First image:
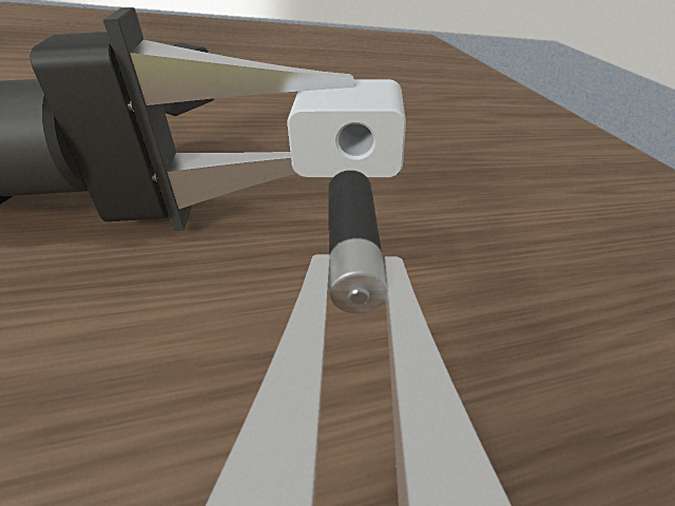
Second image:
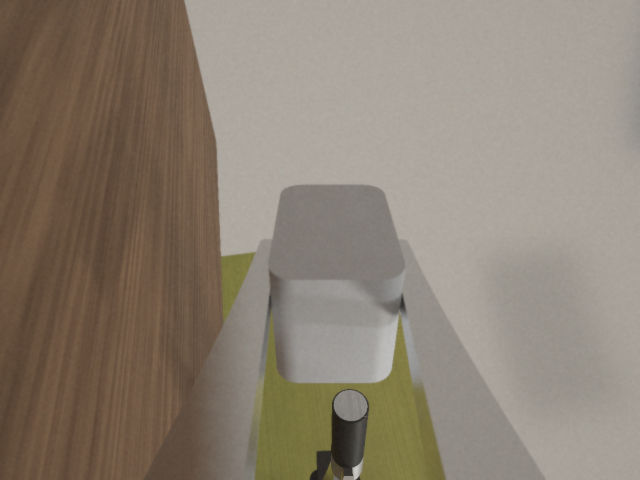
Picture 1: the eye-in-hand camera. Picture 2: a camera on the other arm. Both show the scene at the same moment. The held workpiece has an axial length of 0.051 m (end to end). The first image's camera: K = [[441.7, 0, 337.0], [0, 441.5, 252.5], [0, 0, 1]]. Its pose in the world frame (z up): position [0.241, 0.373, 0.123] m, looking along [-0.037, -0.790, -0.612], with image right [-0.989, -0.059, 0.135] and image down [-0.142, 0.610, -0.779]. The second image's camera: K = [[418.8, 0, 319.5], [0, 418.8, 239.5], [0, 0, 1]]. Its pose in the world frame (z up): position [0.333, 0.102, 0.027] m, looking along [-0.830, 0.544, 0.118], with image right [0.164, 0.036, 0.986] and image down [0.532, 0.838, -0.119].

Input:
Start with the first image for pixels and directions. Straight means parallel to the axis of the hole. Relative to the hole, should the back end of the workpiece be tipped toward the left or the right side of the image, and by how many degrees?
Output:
Toward the left side, 5 degrees
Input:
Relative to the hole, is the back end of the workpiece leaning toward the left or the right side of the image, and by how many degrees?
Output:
Toward the right side, 5 degrees
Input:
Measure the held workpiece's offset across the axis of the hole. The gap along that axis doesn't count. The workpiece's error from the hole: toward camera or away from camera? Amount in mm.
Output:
Toward camera, 5.7 mm.
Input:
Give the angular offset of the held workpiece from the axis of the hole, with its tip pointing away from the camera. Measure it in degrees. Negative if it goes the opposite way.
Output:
1
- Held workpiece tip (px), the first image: [349, 188]
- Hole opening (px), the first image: [355, 141]
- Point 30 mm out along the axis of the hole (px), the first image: [353, 177]
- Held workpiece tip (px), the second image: [350, 405]
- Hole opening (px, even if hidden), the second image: [338, 311]
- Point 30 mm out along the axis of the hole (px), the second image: [336, 373]
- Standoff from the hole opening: 47.4 mm
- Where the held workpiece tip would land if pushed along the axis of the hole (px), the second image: [356, 312]
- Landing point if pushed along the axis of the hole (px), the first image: [354, 128]
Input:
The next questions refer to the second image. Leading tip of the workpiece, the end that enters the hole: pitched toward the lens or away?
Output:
Toward the lens
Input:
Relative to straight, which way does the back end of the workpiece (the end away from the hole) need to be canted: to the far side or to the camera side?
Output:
Camera side
